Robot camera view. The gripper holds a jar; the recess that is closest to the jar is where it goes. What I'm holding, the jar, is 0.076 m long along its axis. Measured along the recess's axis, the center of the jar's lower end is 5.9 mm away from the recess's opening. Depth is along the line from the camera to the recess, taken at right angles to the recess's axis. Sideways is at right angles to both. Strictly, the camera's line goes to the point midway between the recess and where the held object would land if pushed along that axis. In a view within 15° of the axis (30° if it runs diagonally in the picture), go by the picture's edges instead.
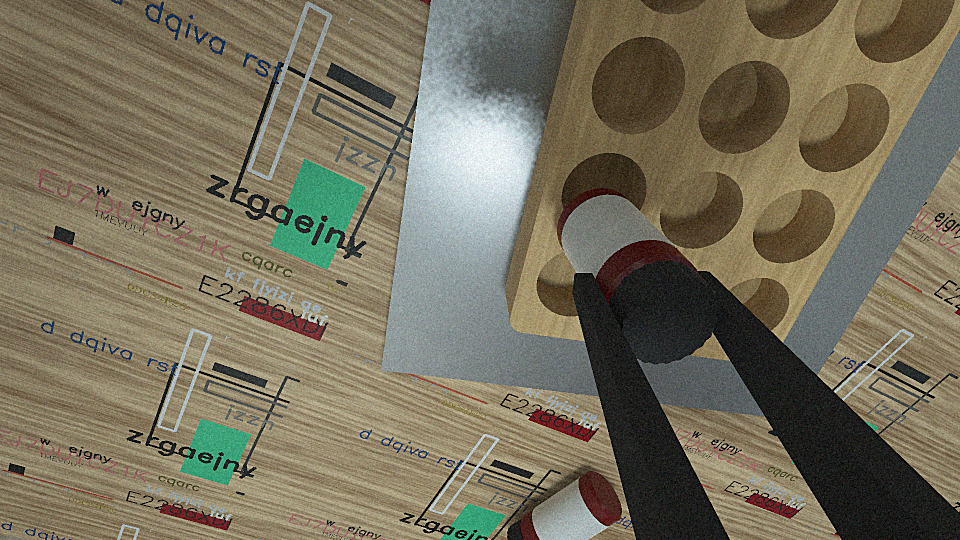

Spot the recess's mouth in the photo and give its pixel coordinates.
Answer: [604, 194]
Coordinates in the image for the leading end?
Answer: [594, 224]
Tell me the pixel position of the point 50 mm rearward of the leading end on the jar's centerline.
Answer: [639, 282]
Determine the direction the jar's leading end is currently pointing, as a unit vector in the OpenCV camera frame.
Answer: [-0.15, -0.49, 0.86]
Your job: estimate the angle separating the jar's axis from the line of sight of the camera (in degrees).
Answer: 32 degrees
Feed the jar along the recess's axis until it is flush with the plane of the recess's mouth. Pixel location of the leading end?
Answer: [591, 218]
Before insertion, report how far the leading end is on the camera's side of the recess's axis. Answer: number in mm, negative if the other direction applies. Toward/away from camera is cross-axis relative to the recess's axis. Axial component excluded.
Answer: -7
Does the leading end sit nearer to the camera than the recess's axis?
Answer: no
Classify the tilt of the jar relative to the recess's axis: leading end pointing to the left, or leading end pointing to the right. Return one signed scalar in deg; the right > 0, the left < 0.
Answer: -5
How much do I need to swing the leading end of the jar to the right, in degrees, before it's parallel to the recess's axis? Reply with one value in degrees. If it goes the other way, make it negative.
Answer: 5
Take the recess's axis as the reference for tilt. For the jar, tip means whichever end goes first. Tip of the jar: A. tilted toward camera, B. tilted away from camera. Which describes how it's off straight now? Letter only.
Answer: A
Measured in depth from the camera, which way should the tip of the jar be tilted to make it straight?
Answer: Away from the camera
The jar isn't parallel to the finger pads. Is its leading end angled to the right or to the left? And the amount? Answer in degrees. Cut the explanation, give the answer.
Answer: left, 6 degrees
